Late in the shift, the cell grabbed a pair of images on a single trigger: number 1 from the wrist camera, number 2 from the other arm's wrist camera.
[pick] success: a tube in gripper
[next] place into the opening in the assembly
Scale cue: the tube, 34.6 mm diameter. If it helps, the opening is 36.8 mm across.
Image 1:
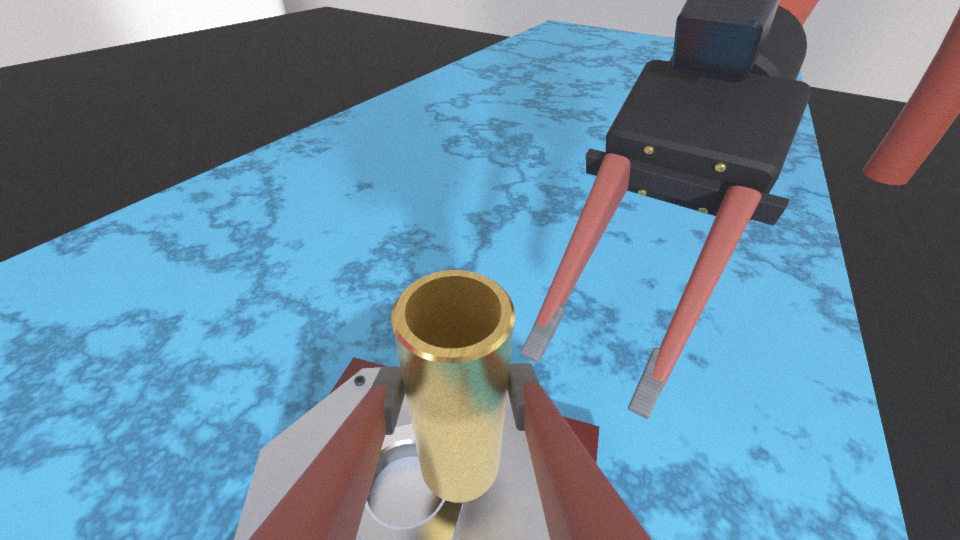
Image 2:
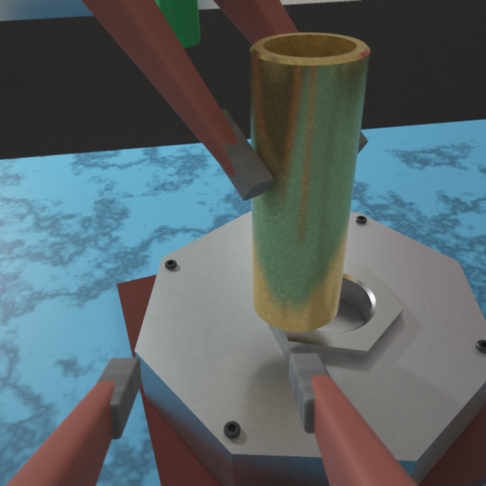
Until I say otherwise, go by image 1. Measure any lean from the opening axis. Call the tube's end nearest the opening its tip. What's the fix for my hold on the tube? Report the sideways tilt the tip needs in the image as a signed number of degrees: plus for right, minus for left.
-2°

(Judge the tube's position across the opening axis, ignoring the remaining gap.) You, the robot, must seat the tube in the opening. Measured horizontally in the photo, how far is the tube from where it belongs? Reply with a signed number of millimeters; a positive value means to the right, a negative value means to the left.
+24.3 mm

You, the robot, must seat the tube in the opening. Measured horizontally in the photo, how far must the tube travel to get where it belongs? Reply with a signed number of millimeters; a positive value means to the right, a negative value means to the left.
-24.3 mm

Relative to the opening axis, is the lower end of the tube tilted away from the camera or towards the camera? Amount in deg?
Away, 1°

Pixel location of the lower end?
(460, 459)

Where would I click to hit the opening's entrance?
(406, 481)

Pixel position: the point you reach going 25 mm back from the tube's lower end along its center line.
(458, 432)

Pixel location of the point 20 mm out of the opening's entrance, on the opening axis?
(403, 461)

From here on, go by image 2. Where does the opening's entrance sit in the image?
(330, 299)

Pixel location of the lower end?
(295, 300)

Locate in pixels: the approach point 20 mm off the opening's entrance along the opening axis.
(334, 265)

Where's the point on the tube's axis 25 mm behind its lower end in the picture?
(298, 250)

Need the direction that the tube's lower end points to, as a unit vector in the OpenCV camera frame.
[0.02, 0.82, 0.57]

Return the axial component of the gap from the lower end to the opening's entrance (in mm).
15.6 mm

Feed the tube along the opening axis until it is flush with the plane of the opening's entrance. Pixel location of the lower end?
(294, 327)

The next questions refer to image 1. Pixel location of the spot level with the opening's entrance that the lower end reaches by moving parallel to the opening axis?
(459, 475)

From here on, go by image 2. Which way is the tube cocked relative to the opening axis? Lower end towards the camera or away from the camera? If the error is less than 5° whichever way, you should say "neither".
neither

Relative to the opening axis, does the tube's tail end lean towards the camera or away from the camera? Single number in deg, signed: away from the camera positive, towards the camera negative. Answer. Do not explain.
2
